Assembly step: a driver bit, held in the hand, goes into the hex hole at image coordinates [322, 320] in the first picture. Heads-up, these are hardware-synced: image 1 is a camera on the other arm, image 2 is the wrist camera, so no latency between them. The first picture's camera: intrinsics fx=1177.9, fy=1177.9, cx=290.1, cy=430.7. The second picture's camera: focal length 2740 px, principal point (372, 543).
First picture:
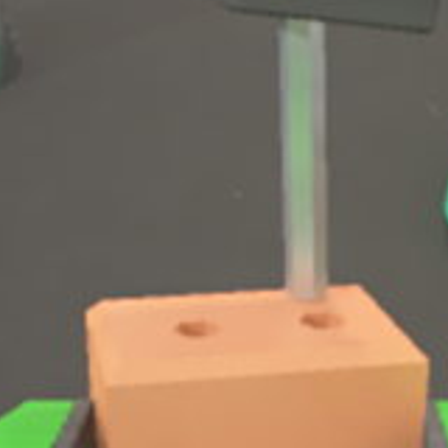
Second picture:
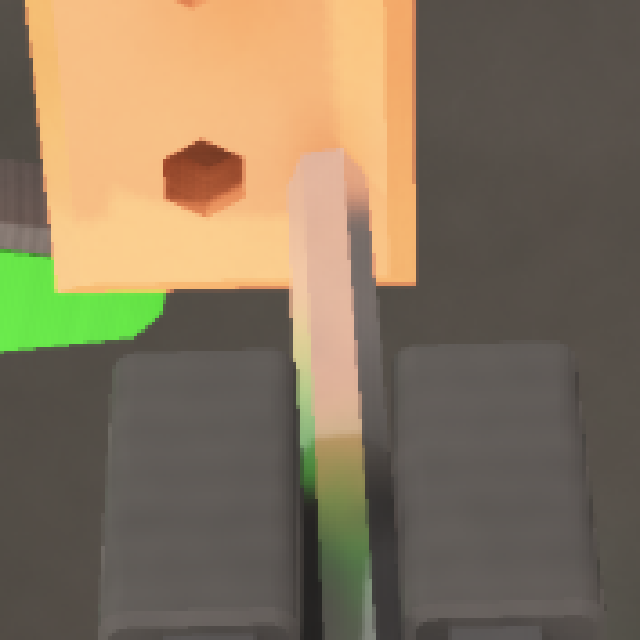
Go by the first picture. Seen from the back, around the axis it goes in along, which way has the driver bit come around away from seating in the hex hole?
Clockwise
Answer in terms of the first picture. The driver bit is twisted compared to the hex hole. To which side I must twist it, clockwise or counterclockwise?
Counterclockwise
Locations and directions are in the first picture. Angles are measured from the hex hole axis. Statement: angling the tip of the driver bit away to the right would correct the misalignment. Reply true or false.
false
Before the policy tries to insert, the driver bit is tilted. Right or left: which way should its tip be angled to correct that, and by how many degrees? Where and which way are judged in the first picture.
Left, 2.6 degrees
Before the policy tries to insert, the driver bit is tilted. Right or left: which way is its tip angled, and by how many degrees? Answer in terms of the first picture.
Right, 2.6 degrees
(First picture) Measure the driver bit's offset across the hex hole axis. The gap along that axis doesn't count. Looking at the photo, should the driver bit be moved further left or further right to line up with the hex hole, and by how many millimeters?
Further right, 2 mm
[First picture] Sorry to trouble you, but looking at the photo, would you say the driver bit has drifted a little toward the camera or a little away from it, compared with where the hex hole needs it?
away
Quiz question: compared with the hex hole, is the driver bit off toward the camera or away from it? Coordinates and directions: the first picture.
Away from it
